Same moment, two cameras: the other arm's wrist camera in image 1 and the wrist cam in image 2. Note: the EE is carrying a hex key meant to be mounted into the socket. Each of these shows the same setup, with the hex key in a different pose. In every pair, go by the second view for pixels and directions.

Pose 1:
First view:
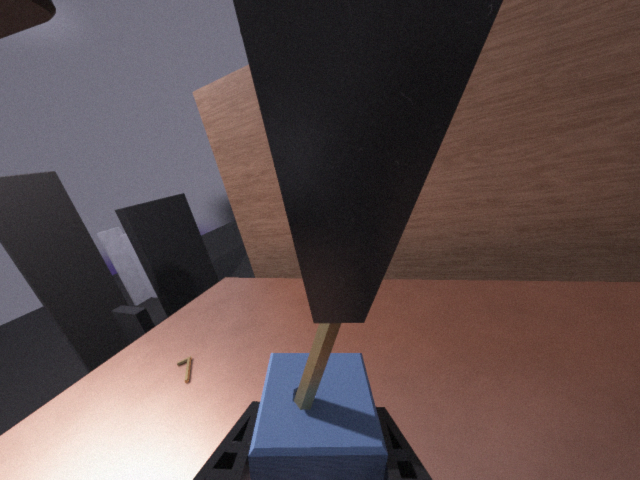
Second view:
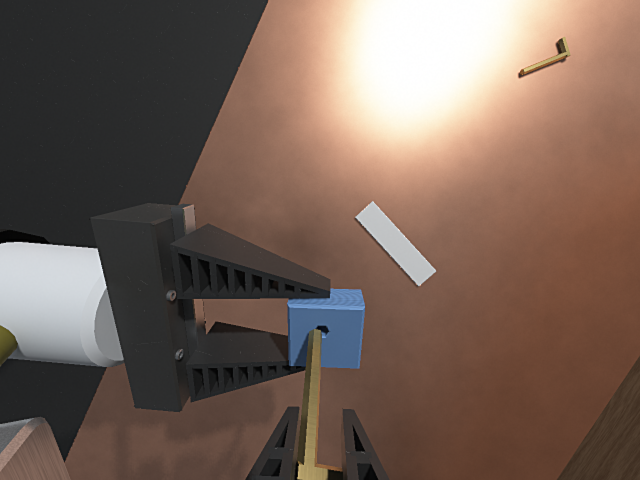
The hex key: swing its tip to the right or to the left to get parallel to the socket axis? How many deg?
0.1° left
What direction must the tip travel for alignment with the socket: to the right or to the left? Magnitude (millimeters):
2.9 mm right
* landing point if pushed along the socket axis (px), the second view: (315, 331)
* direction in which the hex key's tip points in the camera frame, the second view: [0.04, -0.54, 0.84]
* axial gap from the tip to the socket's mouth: 0.8 mm

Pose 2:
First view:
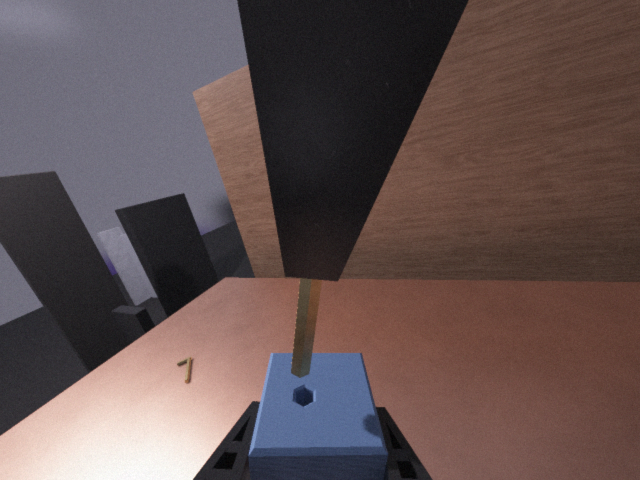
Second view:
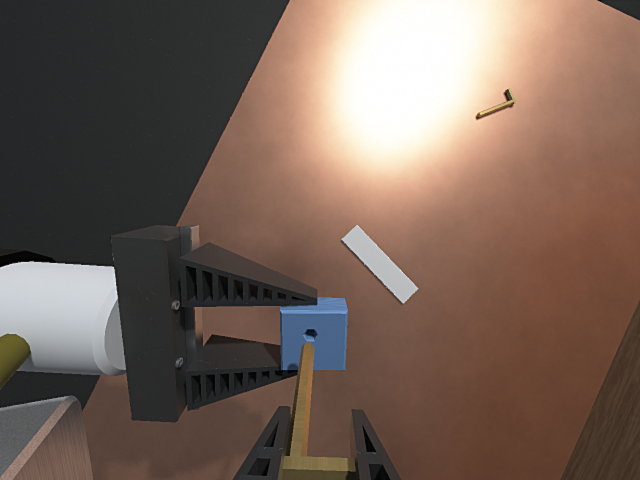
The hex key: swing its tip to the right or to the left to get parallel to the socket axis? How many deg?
2.3° left
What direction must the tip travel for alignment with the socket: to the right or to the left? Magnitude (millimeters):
1.0 mm right
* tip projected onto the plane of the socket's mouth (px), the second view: (308, 333)
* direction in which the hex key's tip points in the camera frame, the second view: [0.03, -0.30, 0.95]
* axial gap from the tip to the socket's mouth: 11.2 mm

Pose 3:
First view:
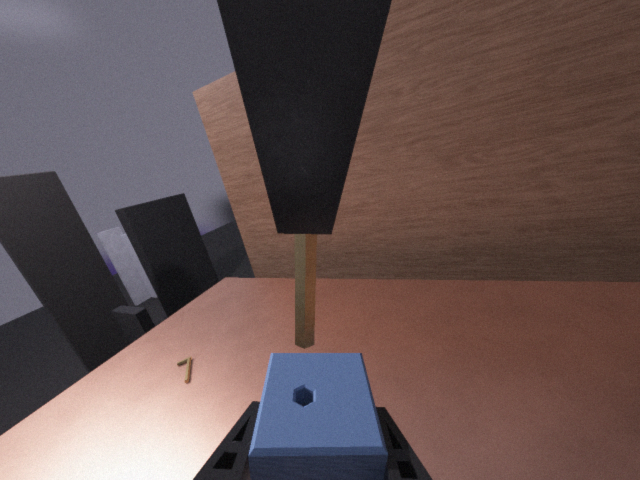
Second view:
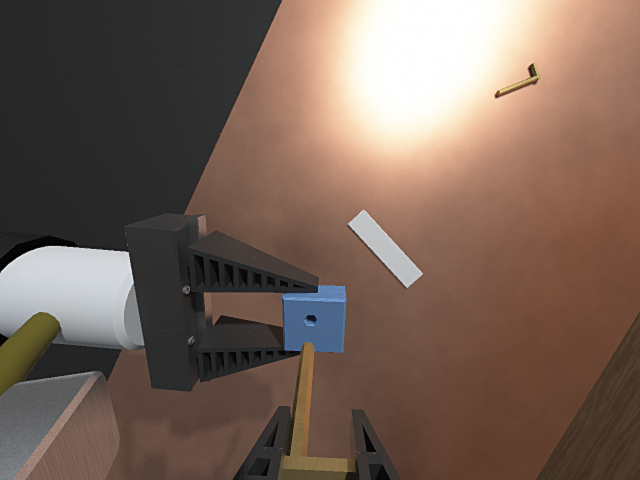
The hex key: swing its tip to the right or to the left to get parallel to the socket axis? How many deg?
0.0°
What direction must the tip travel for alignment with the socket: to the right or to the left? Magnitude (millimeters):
0.0 mm
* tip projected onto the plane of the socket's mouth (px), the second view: (310, 320)
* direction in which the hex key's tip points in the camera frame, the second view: [0.03, -0.30, 0.95]
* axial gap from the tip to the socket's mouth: 20.6 mm

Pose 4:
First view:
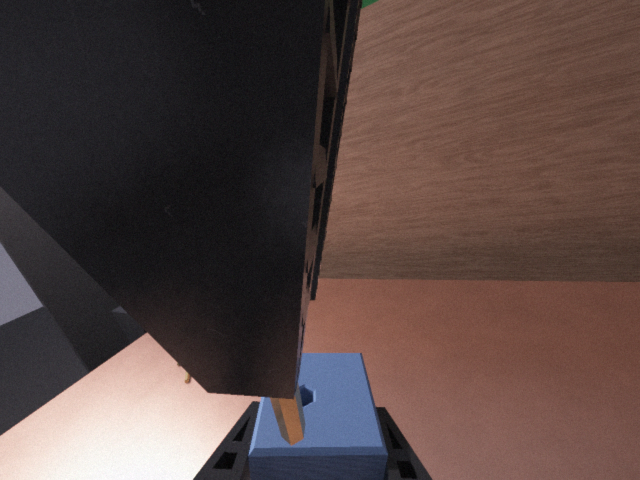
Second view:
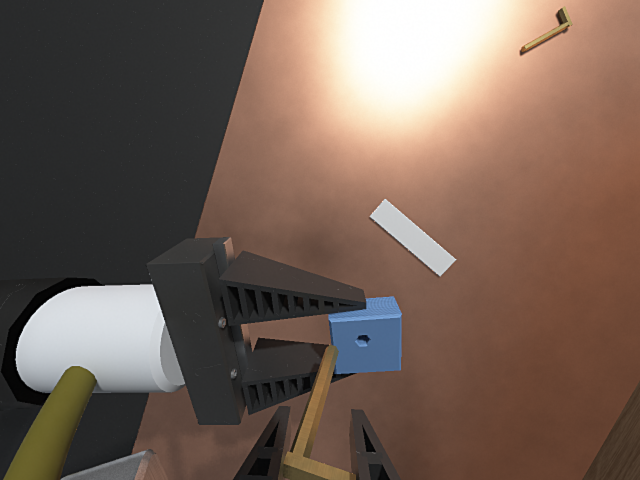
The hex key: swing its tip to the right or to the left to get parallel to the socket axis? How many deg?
13.3° left
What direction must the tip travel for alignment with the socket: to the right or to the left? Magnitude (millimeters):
15.3 mm right
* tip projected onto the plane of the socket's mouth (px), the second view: (332, 339)
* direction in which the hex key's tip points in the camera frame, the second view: [0.26, -0.28, 0.92]
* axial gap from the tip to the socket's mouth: 6.6 mm
